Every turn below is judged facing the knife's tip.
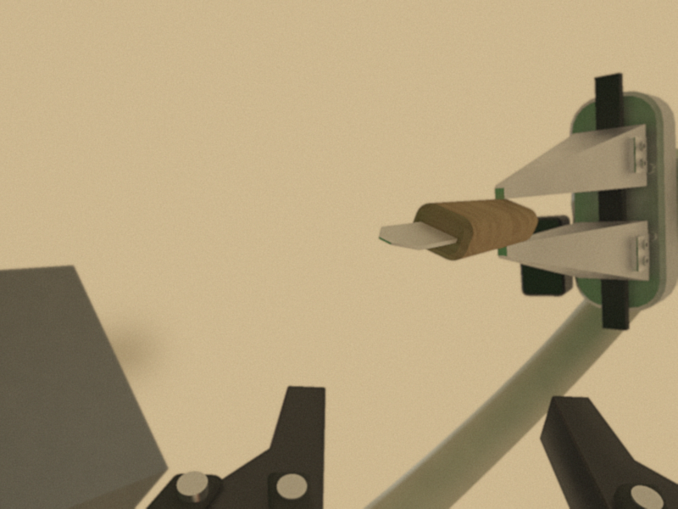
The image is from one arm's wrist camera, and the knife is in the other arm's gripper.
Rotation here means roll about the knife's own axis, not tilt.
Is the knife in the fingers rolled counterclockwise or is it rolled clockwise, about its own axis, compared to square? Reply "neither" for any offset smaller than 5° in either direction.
clockwise
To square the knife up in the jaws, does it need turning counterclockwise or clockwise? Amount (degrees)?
counterclockwise, 25.5°
